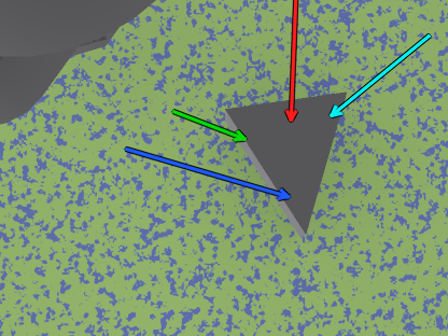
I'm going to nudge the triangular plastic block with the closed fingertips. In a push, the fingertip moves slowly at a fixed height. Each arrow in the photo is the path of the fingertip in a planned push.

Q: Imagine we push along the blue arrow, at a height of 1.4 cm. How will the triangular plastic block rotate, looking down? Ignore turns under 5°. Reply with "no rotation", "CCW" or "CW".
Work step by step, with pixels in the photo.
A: The push goes from (126, 149) to (288, 196).
In the photo, it goes mostly right.
The center of mass is at (290, 149).
The push's line passes below the center of mass.
Pushing right, below the center of mass, turns it counterclockwise.
Answer: CCW
